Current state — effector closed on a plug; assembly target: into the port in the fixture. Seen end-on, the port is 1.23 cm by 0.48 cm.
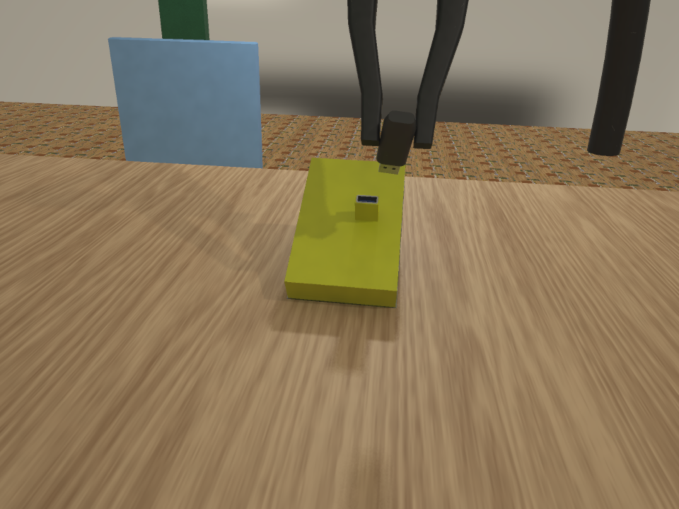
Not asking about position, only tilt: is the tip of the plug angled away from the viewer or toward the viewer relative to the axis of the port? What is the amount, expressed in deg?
away, 11°
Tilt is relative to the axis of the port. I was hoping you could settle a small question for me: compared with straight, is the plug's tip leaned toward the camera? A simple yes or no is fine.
No
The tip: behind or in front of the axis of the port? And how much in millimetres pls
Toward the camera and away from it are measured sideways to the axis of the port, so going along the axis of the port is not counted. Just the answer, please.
behind, 1.4 mm
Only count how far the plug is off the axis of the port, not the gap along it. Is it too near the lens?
No
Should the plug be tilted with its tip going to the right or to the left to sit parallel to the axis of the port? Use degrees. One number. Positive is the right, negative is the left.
6
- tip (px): (388, 170)
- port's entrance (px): (367, 199)
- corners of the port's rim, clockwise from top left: (358, 195), (376, 197), (376, 202), (357, 201)
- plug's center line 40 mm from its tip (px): (398, 128)
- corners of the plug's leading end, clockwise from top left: (379, 166), (398, 168), (397, 174), (378, 172)
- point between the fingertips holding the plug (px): (396, 144)
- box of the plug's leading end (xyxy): [378, 166, 398, 174]
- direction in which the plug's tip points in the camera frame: [-0.05, 0.44, 0.90]
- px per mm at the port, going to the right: 1.5
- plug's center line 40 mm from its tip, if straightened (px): (391, 118)
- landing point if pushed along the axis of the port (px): (387, 198)
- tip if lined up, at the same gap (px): (367, 171)
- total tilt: 12°
